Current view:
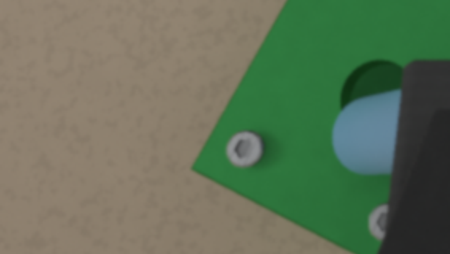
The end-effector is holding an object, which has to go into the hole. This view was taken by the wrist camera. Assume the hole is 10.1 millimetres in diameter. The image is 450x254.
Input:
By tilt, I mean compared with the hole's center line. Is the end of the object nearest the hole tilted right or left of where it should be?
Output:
left

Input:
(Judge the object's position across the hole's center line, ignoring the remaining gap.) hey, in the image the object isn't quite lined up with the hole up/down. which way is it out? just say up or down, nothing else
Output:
down

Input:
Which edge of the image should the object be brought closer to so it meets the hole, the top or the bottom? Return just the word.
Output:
top
